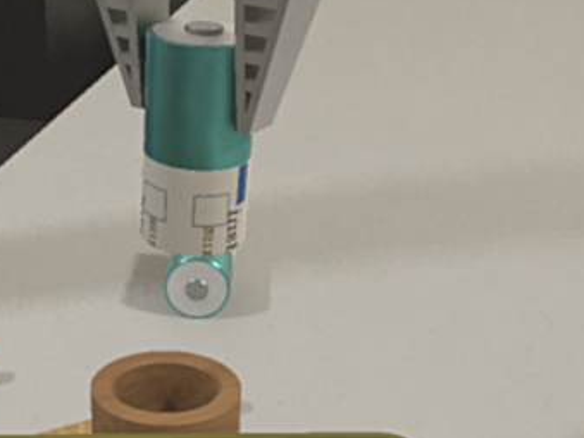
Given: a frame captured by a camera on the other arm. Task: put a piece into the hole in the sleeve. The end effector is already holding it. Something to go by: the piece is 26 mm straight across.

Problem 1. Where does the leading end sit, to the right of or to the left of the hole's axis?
right

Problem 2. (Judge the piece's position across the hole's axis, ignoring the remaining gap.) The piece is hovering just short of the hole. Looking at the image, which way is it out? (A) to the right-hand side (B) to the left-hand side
A

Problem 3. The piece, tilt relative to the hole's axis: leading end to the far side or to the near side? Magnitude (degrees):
far side, 1°

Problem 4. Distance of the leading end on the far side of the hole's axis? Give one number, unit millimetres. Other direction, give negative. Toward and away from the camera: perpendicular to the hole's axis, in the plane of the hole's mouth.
0
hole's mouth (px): x=165, y=384
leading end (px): x=192, y=235
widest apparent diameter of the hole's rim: 105 px
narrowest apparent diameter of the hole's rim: 51 px
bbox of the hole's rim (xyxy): [113, 360, 218, 411]
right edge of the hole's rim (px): x=218, y=385
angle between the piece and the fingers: 3°
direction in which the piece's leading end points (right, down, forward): [-0.05, 0.84, 0.54]
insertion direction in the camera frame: [-0.02, 0.85, 0.52]
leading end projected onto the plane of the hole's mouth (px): x=189, y=385
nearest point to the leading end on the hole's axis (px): x=166, y=235
